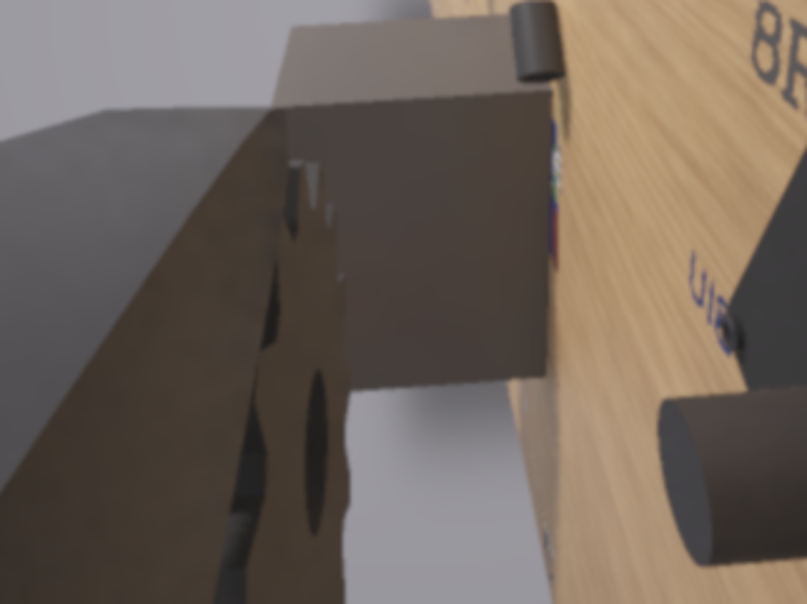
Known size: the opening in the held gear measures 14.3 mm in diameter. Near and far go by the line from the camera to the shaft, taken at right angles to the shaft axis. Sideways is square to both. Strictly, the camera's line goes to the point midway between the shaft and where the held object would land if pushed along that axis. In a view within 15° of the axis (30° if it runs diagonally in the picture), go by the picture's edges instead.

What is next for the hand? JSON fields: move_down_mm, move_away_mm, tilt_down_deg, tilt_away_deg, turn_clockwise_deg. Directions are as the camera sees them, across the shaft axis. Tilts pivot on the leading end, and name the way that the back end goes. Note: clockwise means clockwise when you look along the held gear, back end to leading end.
{"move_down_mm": 4.8, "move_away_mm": -1.9, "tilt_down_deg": 2, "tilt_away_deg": -3, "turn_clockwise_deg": 0}

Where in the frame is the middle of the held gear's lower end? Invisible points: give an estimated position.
(317, 449)

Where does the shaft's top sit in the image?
(681, 478)

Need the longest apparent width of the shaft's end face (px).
174 px

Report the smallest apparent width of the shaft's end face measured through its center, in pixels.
41 px

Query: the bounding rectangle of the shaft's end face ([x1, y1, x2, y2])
[657, 397, 711, 567]

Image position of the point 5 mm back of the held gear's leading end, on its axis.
(266, 451)

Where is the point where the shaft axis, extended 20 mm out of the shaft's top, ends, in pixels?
(471, 495)

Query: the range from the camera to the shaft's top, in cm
9.0 cm

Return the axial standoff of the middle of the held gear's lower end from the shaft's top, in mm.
35 mm

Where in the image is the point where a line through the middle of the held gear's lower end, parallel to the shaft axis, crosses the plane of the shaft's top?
(664, 421)

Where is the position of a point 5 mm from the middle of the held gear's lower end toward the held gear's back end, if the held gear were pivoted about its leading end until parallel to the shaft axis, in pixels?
(266, 453)

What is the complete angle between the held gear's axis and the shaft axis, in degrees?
3°
